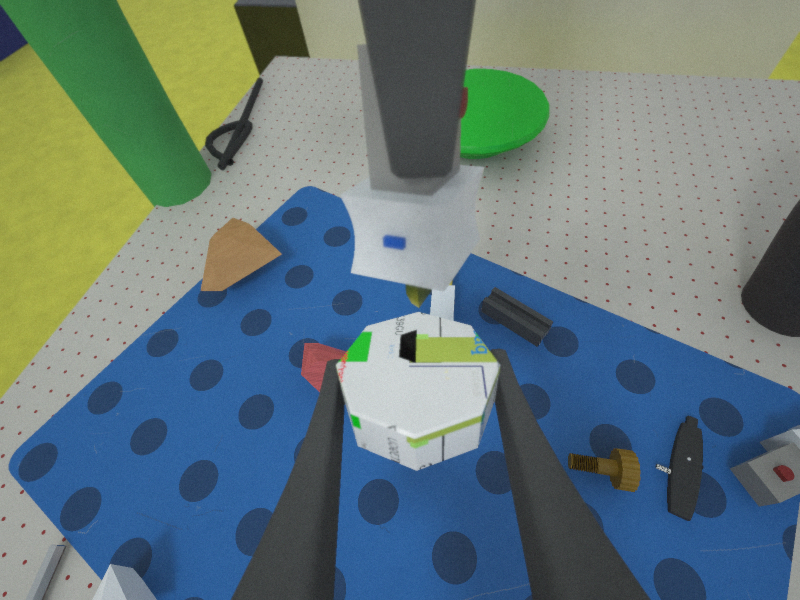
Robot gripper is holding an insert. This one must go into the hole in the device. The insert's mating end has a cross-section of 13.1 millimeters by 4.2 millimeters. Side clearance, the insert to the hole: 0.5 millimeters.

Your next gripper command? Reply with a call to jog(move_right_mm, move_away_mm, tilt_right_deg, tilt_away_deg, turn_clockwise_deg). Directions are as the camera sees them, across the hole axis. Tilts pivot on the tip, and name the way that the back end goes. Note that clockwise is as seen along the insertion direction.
jog(-4.3, 2.6, 0, -5, -22)
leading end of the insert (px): (420,298)
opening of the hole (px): (407,345)
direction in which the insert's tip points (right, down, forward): [0.04, 0.83, 0.56]
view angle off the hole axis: 45 deg
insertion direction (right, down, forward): [0.05, 0.78, 0.62]
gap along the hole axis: 20.2 mm
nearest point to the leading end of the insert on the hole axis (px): (404,293)
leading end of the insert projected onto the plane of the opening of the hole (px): (422,350)
